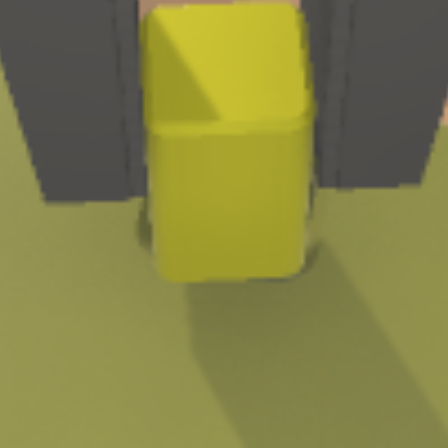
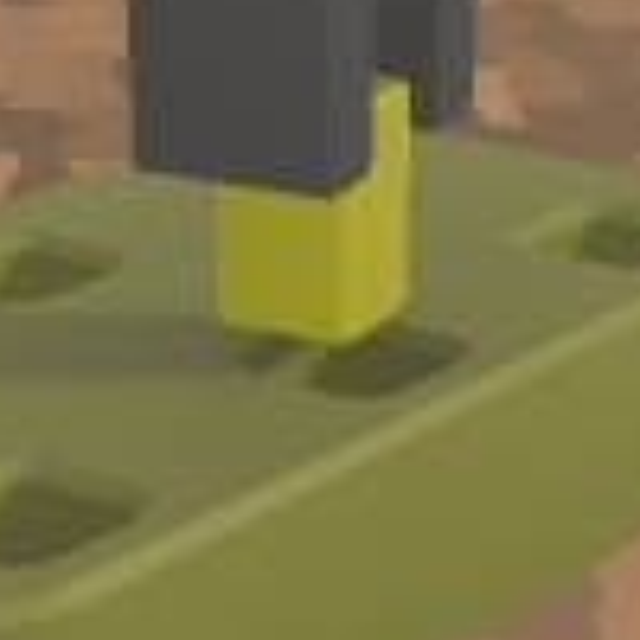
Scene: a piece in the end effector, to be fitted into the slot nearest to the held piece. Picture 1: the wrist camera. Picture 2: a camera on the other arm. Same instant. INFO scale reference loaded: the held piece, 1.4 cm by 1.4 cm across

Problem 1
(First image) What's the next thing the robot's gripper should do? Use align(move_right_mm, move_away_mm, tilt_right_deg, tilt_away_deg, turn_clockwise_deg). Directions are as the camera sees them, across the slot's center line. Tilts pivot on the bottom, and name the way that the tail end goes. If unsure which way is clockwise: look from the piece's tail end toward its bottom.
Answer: align(0.9, 4.9, 1, -2, 14)
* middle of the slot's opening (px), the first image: x=236, y=197
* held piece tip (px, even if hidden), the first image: x=226, y=222
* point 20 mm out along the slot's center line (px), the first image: x=241, y=58
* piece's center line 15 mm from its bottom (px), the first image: x=226, y=116
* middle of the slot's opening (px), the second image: x=354, y=354
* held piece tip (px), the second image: x=312, y=315
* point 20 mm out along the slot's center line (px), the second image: x=349, y=144
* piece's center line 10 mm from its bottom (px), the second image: x=313, y=211
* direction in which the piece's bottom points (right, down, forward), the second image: [-0.01, 0.96, 0.29]
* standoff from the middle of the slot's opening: 3 mm
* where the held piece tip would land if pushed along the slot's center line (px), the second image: x=313, y=342
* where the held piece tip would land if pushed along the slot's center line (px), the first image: x=226, y=239
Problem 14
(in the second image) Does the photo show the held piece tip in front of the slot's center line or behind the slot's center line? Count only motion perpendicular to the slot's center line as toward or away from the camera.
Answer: behind
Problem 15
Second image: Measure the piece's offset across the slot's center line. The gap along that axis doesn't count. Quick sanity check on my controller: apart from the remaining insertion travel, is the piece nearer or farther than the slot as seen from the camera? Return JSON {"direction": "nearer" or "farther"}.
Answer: {"direction": "farther"}
